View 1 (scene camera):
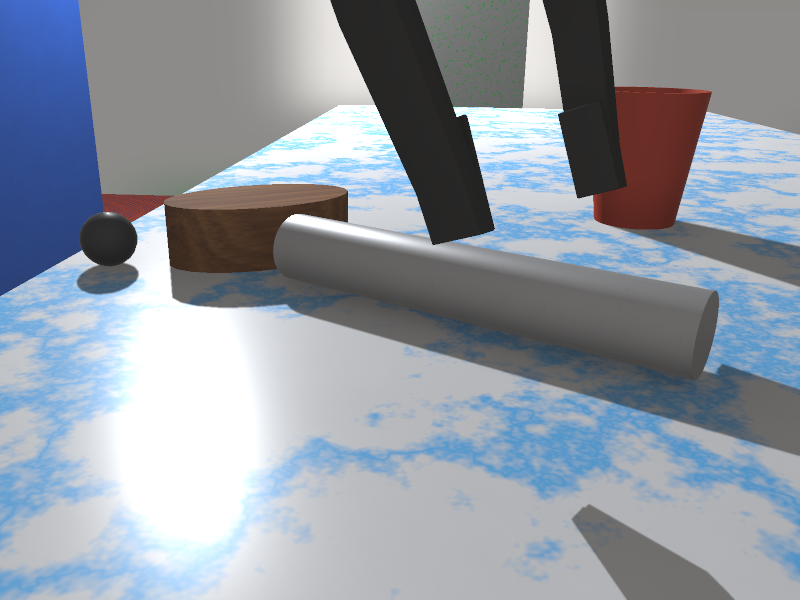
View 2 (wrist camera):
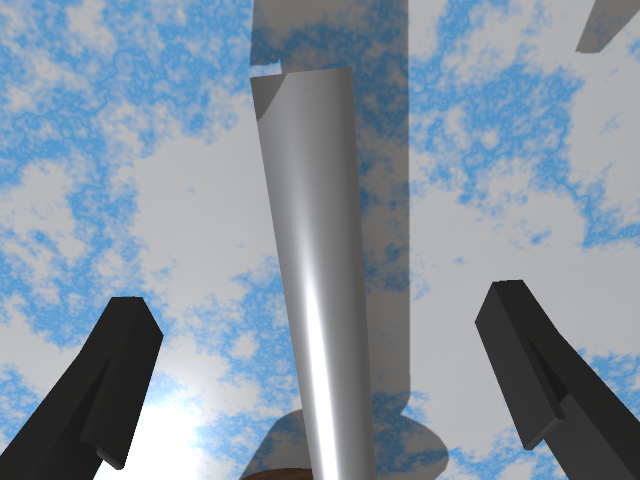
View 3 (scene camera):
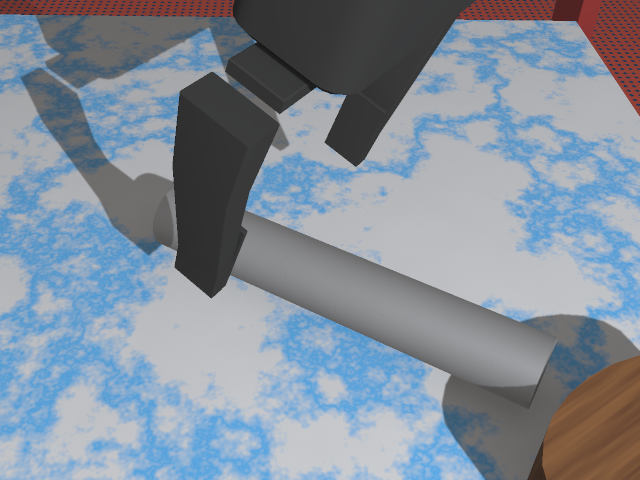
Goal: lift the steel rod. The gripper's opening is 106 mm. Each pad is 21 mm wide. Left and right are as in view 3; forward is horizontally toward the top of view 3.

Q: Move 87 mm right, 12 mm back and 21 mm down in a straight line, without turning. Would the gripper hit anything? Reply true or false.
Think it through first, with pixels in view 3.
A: Path of the gripper's tip: (279, 207) to (457, 259)
Height above the table: 54 mm to 34 mm
Nothing is in the way.
Answer: false
